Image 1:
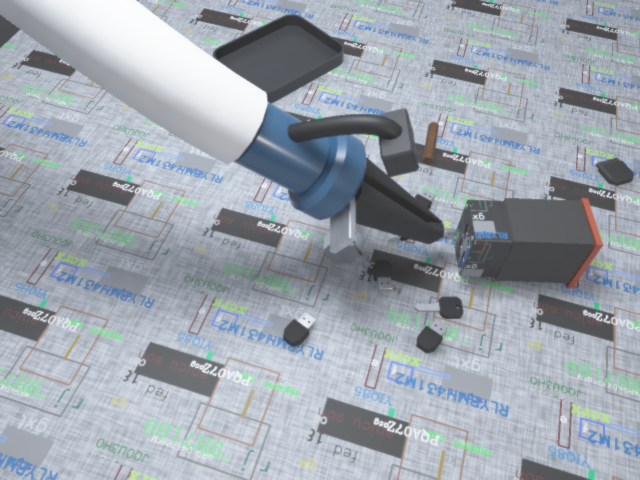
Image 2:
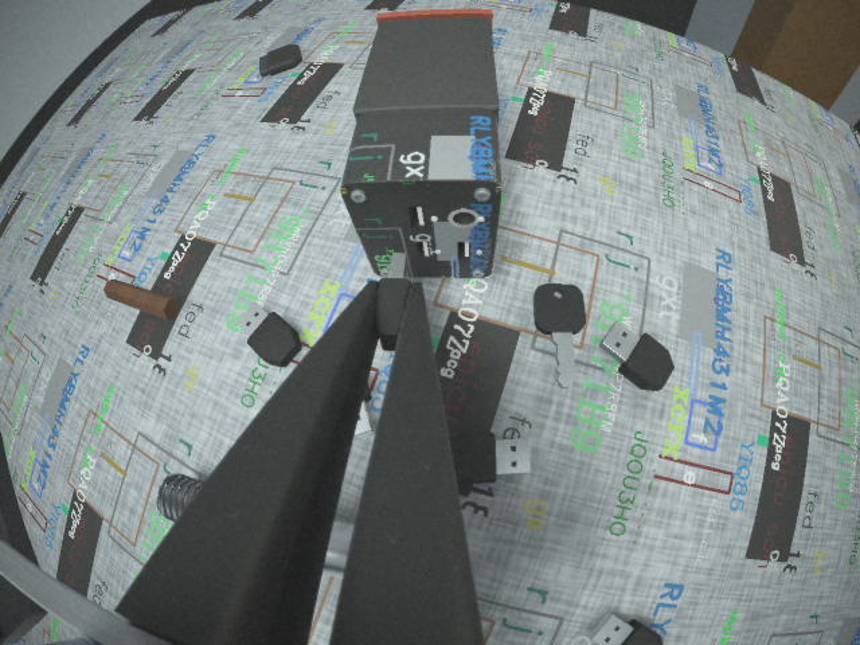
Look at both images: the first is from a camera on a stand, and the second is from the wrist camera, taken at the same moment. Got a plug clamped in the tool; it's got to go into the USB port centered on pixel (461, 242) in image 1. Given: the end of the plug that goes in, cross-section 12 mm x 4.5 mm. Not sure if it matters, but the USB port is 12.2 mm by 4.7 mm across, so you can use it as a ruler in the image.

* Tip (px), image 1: (453, 234)
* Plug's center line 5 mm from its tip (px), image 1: (448, 233)
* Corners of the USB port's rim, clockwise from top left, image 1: (462, 236), (462, 240), (459, 248), (459, 244)
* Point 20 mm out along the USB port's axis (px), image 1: (438, 241)
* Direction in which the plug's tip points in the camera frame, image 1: [0.98, 0.13, 0.16]
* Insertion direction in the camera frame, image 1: [1.00, 0.04, 0.03]
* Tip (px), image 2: (400, 263)
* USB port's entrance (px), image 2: (423, 251)
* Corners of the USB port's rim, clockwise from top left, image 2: (414, 241), (428, 241), (431, 260), (418, 259)
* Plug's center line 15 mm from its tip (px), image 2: (396, 301)
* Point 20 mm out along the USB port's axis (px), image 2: (419, 303)
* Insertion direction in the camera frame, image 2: [0.05, -0.93, 0.36]
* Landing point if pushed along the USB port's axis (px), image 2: (402, 247)
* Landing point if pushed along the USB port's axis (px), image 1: (460, 234)
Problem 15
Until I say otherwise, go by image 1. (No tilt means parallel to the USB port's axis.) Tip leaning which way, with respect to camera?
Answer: Away from the camera.
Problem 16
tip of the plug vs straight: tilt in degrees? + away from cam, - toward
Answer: +7°
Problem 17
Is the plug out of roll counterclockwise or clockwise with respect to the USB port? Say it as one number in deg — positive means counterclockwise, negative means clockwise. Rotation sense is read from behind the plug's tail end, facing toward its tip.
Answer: -3
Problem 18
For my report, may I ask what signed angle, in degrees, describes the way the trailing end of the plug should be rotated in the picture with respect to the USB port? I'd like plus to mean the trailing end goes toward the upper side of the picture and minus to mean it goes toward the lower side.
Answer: -6°
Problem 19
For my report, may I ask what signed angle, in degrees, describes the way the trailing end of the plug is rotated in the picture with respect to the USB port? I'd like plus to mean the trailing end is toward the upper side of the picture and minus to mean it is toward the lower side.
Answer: +6°
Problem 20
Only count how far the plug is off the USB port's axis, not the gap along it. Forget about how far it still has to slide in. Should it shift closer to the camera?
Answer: Yes
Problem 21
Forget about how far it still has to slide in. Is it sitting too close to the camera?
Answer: No
